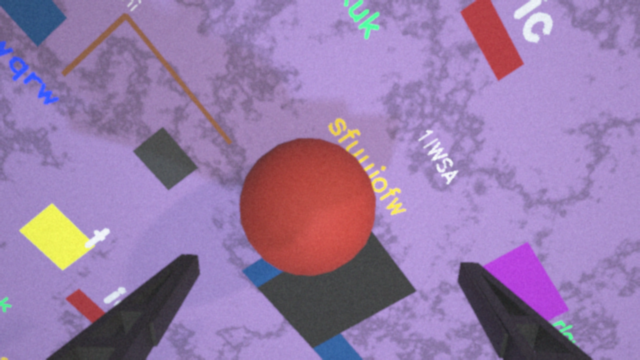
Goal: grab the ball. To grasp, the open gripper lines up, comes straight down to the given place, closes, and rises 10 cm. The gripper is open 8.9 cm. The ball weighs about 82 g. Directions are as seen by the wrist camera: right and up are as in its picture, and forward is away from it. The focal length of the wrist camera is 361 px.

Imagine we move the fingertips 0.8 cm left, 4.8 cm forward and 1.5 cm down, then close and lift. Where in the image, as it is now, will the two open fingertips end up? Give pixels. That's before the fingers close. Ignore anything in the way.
(216, 273) and (403, 278)

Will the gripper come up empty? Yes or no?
Yes

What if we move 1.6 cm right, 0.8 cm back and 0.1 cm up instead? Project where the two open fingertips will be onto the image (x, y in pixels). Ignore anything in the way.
(241, 267) and (520, 275)

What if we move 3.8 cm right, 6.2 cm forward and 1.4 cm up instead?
(313, 209) and (487, 213)

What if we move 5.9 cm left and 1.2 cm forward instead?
(54, 256) and (287, 263)

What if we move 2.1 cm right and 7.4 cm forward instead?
(281, 233) and (444, 237)

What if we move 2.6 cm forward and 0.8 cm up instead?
(220, 230) and (434, 235)

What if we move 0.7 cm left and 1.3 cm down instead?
(179, 303) and (438, 311)

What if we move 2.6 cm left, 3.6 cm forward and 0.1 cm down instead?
(168, 248) and (368, 253)
